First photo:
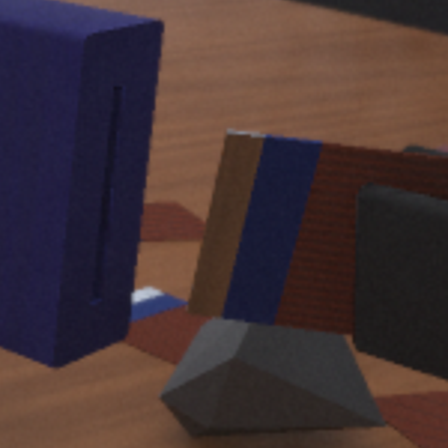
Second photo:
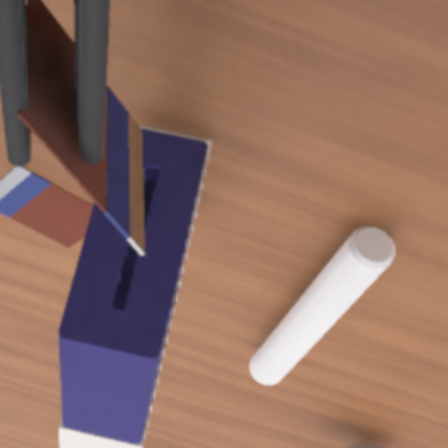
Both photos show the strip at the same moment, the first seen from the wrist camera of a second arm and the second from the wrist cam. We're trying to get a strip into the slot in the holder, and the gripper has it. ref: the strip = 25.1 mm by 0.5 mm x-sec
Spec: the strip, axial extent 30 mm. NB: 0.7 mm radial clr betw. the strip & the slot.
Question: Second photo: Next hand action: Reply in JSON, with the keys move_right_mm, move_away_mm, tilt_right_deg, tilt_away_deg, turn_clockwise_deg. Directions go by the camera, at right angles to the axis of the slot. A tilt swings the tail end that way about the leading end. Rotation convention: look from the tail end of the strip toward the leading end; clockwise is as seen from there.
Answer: {"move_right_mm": 0.0, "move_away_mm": -0.1, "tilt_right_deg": 34, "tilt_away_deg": -8, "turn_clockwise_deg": 16}

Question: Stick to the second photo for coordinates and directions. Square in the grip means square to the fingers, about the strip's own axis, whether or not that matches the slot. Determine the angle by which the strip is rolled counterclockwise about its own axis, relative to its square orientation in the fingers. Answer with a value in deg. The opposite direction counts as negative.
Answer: -4
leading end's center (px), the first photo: [205, 225]
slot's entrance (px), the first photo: [108, 196]
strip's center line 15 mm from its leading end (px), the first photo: [343, 243]
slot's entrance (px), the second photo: [136, 235]
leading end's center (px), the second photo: [141, 189]
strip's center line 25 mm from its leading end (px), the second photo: [45, 71]
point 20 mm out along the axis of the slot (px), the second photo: [144, 163]
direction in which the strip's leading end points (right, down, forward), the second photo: [0.53, 0.48, 0.69]
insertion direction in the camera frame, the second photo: [-0.01, 0.39, 0.92]
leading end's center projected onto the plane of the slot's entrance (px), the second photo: [136, 234]
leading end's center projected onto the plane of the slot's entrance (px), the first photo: [107, 197]

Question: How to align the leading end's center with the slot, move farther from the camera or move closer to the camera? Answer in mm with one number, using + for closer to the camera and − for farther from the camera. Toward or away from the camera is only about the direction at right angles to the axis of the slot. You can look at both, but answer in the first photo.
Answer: 0

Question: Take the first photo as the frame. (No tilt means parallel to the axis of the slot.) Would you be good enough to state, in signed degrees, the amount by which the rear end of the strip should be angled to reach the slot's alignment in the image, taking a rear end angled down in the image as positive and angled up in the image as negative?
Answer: +9°
